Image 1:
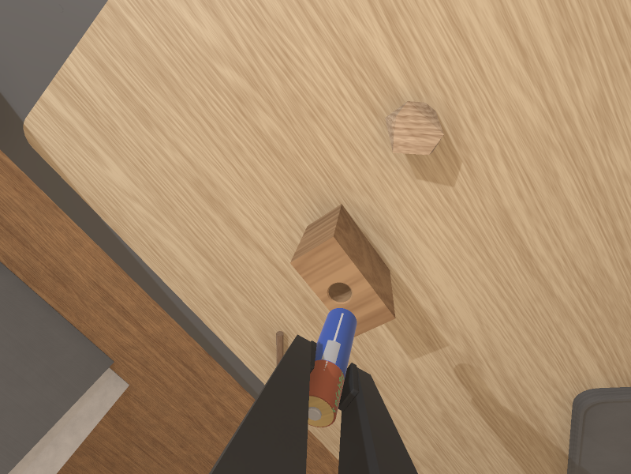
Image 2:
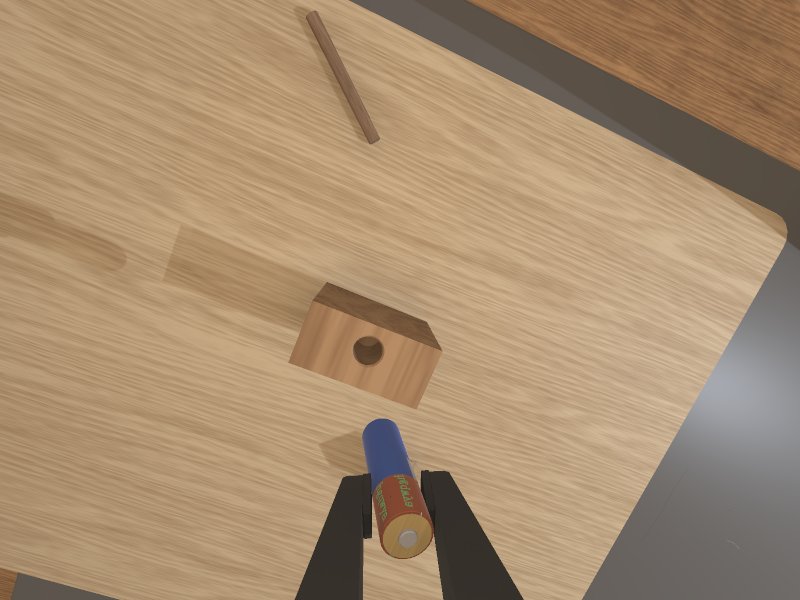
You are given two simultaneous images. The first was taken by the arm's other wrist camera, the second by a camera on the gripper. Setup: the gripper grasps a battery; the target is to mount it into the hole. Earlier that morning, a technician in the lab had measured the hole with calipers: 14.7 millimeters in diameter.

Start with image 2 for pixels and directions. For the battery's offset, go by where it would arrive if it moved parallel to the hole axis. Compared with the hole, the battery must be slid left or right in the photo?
Left
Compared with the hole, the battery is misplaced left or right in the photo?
Right
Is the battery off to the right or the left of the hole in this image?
The right
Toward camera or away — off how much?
17.6 mm away from the camera.
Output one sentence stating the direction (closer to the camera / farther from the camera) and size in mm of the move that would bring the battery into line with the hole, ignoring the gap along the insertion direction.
Move it 17.6 mm closer to the camera.
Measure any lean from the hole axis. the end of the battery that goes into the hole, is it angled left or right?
left
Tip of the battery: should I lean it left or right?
Right.
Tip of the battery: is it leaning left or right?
Left.
